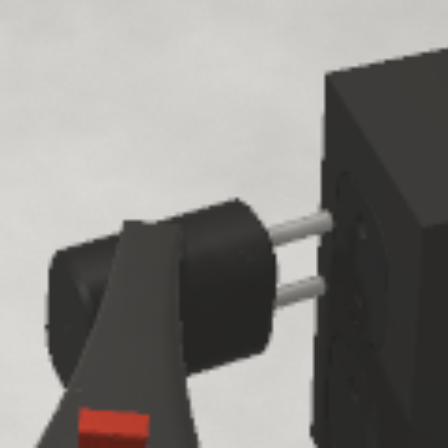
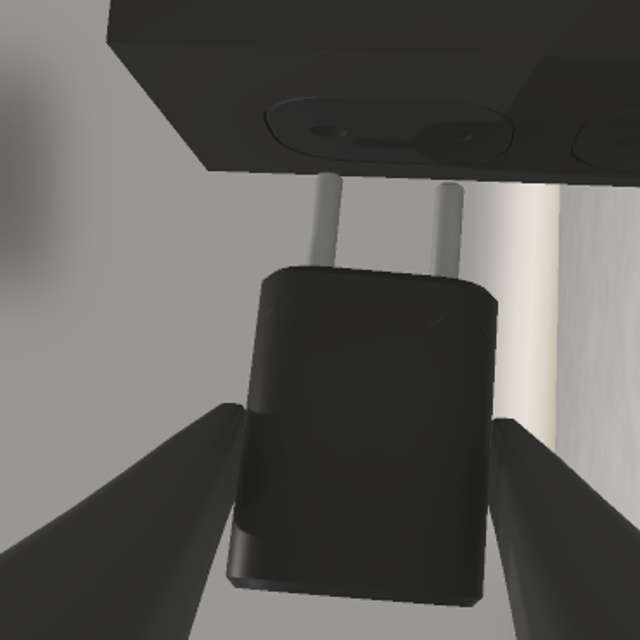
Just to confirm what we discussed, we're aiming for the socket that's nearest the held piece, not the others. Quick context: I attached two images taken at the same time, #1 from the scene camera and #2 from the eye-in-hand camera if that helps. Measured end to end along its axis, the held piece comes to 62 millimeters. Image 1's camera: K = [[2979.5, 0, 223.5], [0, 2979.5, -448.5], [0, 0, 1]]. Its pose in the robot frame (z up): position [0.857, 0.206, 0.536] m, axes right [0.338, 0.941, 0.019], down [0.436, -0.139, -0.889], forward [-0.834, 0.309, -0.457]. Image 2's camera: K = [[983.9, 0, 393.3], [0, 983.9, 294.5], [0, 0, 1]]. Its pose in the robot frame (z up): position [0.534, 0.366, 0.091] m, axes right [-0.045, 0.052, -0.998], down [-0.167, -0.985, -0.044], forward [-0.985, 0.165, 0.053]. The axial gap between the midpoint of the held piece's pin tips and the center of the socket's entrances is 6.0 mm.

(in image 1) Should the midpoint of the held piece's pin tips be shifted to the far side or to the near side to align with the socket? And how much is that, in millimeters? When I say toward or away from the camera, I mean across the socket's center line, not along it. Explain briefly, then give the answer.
Image 1: tip at [326, 252], socket at [360, 260]
Image 2: tip at [389, 181], socket at [390, 133]
Let g be the gap along the axis, d the offset away from image 1's camera, and s the offset downward in image 1
s ≈ -3.4 mm
In image 1 it looks 6.9 mm out along the axis: 0.95 g + 0.31 d = 6.9
In image 2 it looks 0.4 mm across the axis (right is positive): 0.73 d + 0.69 s = 0.4
Solving: g = 6.0 mm, d = 3.8 mm
Answer: 3.8 mm to the near side
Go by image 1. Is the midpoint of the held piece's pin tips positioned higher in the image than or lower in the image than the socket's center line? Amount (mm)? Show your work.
Tip at [326, 252], socket at [360, 260]
Gap along the axis ≈ 6.0 mm
Pushed straight in, it lands at [351, 246]
Its miss has a component of 15.8 px toward the top of the picture
Scale that way ≈ 4.68 px/mm
Offset = 15.8 / 4.68 = 3.4 mm
Answer: 3.4 mm higher
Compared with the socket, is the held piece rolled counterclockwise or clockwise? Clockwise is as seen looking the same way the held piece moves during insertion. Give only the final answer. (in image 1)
Clockwise
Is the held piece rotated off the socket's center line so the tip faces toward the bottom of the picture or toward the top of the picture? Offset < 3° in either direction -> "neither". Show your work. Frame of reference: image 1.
Tip at [326, 252]
50 mm back along its center line: [119, 315]
If it were straight, that would be at [109, 301]
The difference has a component of 15.3 px toward the bottom of the picture
At about 4.81 px/mm, that's 15.3 / 4.81 = 3.2 mm
Its back end leans asin(3.2 / 50) = 4° that way, so its tip points toward the top of the picture
Answer: Up
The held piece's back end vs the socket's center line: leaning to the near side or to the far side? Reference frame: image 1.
Near side
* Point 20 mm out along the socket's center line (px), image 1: [274, 280]
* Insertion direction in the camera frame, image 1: [0.94, -0.14, 0.31]
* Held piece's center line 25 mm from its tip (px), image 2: [376, 335]
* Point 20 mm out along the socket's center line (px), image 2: [383, 262]
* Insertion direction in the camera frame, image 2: [0.05, -0.98, 0.17]
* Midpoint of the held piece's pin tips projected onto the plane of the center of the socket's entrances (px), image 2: [391, 144]
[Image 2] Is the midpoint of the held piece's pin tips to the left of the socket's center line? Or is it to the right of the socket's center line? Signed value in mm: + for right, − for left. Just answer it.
0.4
